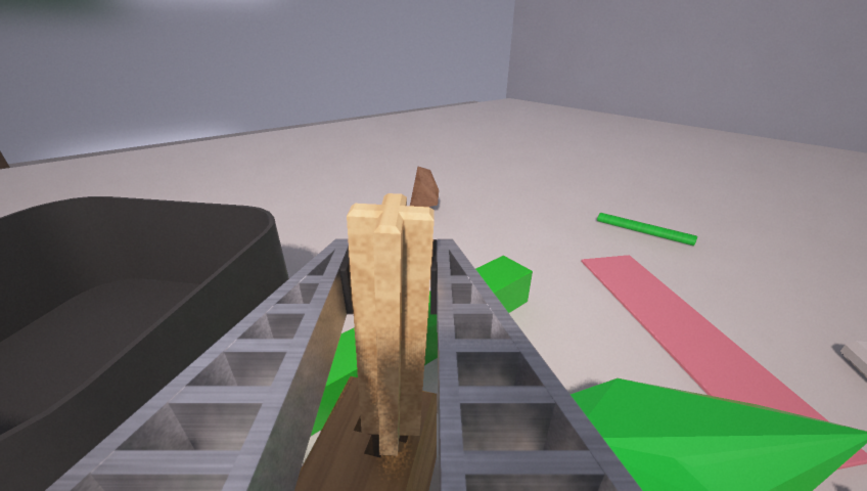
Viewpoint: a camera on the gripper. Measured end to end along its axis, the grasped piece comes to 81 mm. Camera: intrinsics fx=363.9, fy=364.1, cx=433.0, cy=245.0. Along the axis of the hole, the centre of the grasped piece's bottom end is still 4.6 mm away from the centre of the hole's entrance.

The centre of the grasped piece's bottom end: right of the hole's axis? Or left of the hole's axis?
Right

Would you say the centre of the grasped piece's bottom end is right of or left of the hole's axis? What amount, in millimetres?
3.1 mm right

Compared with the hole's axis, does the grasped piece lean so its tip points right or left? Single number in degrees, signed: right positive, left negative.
-3

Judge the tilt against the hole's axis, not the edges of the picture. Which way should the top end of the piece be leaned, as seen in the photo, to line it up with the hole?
Left

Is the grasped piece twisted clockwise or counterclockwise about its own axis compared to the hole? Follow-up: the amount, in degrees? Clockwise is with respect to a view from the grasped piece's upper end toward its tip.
13° counterclockwise

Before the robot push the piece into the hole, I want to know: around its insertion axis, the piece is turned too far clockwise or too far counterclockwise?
Too far counterclockwise

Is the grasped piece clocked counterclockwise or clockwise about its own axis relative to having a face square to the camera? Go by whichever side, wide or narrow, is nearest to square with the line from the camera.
Clockwise

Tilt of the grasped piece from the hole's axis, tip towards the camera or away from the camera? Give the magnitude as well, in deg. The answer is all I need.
1° away

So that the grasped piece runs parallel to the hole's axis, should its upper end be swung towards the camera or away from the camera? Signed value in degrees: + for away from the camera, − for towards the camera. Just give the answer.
1

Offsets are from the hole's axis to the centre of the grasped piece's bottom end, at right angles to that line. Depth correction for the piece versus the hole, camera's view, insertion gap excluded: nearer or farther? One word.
farther

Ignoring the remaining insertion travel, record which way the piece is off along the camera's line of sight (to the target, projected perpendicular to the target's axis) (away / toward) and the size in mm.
Toward, 3.7 mm

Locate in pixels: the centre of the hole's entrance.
(382, 428)

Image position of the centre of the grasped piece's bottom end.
(391, 428)

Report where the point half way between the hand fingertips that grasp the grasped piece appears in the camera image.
(395, 260)

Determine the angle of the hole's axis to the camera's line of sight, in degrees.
34

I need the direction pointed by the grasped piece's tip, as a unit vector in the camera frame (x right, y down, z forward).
[-0.06, 0.86, 0.51]

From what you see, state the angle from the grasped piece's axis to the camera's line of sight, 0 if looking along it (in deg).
33

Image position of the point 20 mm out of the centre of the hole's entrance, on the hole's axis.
(378, 390)

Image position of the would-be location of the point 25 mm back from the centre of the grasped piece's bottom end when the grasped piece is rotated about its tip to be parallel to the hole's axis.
(386, 378)

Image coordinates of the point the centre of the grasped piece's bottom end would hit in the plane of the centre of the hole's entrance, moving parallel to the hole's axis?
(392, 437)
